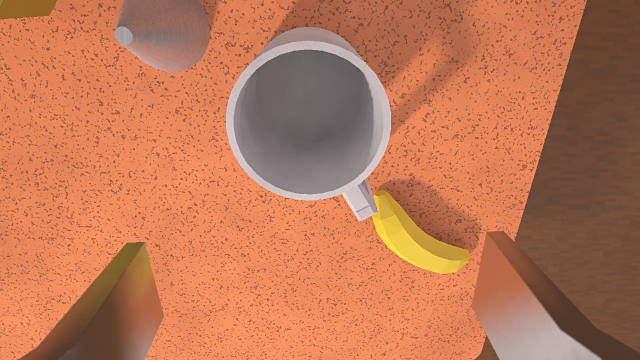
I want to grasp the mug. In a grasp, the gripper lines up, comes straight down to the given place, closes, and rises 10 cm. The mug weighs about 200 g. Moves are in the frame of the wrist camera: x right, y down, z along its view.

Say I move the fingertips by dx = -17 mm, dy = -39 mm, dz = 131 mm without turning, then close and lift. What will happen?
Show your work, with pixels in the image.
Open fingertips: [222, 155] and [357, 151]
Their height above the table: 47 mm
Way in: a finger hits the mug at [375, 157].
Answer: A finger hits the mug on the way in.

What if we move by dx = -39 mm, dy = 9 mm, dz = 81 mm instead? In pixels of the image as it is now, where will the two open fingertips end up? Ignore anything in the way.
[147, 253] and [320, 248]

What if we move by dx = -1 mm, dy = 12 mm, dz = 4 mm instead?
[160, 323] and [469, 313]
